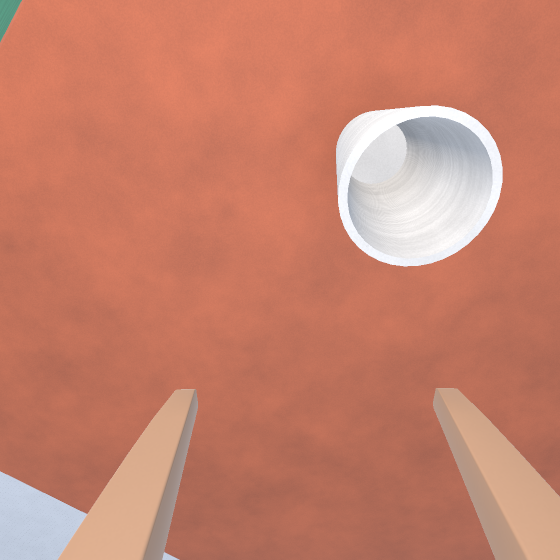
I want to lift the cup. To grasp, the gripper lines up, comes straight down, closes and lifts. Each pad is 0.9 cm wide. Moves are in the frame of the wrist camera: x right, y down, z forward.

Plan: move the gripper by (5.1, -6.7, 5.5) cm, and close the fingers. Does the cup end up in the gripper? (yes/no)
no
